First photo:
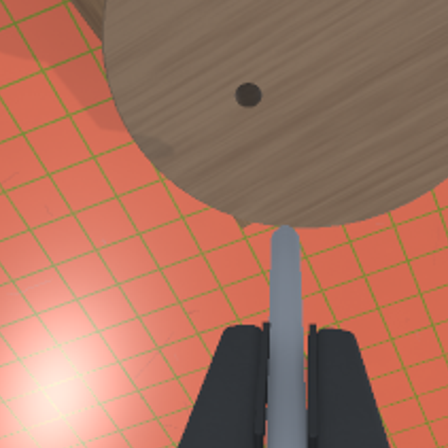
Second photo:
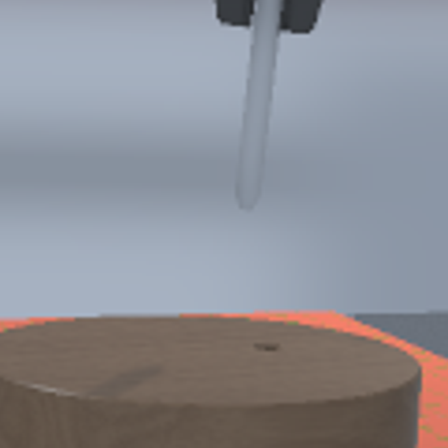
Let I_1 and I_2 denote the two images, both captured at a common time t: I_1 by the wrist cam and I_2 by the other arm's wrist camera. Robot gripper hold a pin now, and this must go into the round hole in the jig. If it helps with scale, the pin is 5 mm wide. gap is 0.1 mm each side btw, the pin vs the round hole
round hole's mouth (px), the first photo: (248, 95)
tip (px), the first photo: (285, 231)
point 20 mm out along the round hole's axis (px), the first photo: (252, 144)
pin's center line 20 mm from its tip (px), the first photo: (285, 297)
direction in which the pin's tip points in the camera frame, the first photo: [0.01, -0.44, 0.90]
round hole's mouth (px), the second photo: (268, 347)
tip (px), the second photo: (245, 209)
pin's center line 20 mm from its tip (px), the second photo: (257, 103)
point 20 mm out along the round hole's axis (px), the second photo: (273, 239)
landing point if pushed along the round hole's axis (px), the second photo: (240, 330)
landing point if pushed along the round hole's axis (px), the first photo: (276, 165)

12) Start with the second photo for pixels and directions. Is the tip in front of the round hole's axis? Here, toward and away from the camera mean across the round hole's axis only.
no

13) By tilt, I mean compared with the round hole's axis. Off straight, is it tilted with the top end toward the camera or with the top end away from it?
Top toward

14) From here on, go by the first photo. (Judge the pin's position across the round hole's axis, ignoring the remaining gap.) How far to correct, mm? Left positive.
4 mm
